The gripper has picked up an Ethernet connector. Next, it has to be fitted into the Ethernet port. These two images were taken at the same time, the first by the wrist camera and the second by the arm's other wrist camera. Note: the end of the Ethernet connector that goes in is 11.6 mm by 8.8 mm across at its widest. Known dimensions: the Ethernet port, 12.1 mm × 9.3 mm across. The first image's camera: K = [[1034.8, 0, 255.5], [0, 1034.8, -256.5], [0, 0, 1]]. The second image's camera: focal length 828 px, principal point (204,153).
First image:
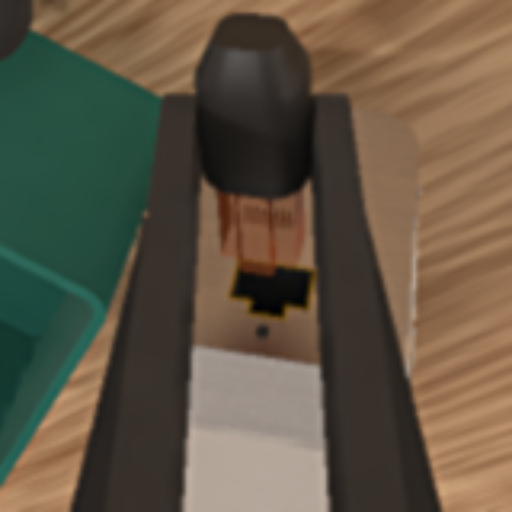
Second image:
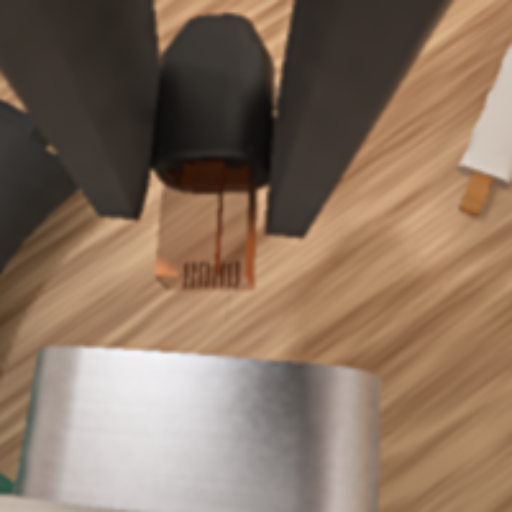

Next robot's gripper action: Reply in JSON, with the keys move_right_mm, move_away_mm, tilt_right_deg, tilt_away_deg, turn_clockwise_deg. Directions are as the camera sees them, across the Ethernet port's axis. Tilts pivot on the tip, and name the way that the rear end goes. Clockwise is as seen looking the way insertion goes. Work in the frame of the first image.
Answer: {"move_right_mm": 1.2, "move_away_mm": 1.9, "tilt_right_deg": 2, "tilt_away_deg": -3, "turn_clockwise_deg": -2}
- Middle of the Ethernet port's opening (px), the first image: (272,284)
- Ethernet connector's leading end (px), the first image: (264,245)
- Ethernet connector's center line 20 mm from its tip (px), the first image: (257,137)
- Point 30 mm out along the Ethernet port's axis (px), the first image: (269,133)
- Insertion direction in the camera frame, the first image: [0.02, 0.93, 0.37]
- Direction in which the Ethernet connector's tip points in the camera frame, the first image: [0.05, 0.94, 0.33]
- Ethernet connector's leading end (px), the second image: (204,284)
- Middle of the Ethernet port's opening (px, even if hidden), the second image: (206,370)
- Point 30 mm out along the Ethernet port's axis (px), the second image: (226,149)
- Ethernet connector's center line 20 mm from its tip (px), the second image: (213,142)
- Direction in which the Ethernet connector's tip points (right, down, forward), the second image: [-0.06, 0.91, -0.41]
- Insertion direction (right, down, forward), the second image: [-0.09, 0.93, -0.37]
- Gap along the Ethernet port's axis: 10.4 mm
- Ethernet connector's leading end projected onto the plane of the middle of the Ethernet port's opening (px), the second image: (196,367)
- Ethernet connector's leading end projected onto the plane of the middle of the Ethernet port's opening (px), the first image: (265,294)
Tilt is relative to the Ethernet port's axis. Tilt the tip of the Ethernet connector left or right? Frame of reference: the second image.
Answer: Left
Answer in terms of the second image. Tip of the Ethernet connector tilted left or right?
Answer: Right
